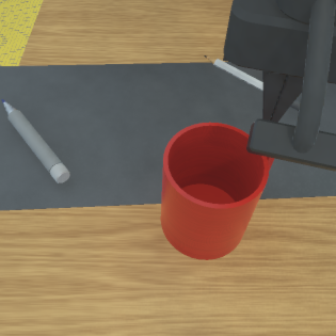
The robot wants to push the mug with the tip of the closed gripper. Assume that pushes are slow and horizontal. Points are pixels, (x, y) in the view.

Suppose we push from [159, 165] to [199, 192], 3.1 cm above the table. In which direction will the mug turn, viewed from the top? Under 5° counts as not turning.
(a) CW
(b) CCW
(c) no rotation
c
